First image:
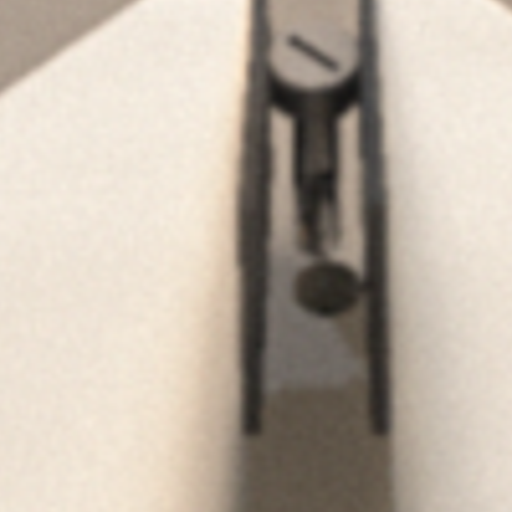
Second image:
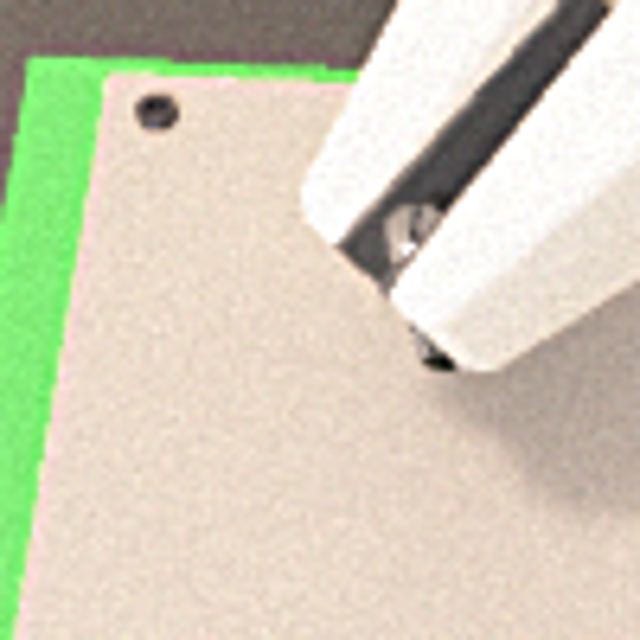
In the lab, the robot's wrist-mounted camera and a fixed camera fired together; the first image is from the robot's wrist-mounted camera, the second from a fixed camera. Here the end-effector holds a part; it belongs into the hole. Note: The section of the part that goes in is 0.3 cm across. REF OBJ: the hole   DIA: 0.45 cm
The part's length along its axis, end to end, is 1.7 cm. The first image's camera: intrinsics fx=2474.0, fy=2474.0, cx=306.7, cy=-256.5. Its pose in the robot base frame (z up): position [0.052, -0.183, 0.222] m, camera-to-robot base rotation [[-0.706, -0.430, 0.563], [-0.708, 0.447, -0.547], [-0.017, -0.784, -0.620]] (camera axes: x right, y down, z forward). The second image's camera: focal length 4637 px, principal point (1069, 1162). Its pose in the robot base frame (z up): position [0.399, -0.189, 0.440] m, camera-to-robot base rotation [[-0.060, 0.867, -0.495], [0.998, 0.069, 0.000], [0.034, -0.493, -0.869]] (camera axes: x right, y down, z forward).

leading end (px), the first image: (318, 240)
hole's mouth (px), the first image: (327, 287)
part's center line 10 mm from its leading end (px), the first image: (315, 131)
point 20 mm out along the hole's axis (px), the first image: (322, 60)
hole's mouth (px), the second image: (442, 352)
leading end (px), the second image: (429, 347)
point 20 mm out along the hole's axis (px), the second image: (423, 208)
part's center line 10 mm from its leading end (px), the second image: (421, 275)
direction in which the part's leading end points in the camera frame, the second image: [-0.05, 0.50, 0.86]
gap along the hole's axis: 2.5 mm
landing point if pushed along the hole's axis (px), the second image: (431, 365)
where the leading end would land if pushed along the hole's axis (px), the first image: (318, 266)

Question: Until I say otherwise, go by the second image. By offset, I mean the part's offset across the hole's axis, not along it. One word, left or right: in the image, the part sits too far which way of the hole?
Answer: left

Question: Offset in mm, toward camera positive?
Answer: 1.3 mm

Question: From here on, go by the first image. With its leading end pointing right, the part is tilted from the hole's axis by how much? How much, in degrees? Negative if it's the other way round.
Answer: 0

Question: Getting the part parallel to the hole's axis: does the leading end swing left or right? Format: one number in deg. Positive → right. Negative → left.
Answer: 0

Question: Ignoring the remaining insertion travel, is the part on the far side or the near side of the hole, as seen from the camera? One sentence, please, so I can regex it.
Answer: It is on the far side.
